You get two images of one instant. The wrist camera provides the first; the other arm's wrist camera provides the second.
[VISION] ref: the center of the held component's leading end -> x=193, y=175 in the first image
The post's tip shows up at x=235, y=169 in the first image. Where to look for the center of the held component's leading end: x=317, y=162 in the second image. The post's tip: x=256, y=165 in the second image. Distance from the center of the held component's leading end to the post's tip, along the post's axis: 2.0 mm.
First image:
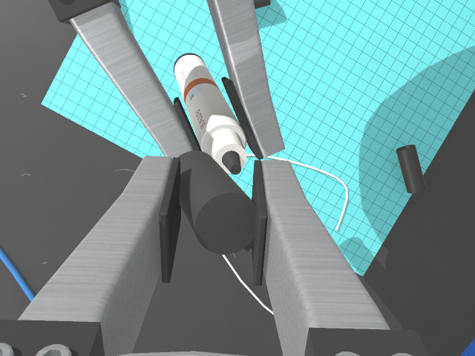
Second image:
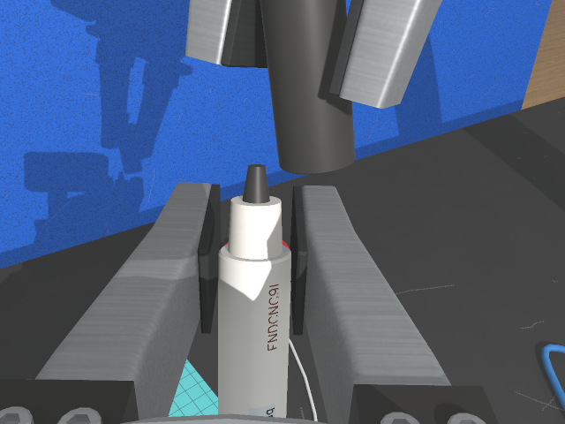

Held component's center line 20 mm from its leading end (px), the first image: x=208, y=196
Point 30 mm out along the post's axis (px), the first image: x=258, y=219
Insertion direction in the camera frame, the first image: [-0.21, -0.48, 0.85]
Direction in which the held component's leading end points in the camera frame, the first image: [-0.29, -0.31, 0.91]
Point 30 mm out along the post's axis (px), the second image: x=259, y=27
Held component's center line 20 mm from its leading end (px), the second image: x=308, y=69
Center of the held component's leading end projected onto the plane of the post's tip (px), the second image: x=316, y=171
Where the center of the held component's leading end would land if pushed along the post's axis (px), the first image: x=193, y=172
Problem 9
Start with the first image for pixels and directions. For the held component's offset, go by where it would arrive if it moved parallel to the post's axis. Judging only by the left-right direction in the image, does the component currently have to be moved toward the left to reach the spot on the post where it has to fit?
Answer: No
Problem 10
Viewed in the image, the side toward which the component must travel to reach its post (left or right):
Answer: Right
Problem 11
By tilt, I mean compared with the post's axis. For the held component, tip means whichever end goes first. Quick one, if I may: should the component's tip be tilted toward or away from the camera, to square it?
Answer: Toward
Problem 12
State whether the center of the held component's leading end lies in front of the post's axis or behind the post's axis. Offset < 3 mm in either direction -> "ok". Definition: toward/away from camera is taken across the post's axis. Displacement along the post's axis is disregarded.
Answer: In front
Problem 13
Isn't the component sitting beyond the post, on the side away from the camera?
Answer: No
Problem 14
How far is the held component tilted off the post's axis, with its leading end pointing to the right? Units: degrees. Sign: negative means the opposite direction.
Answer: -8
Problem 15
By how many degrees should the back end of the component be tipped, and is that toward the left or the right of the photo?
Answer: 8°, toward the left.
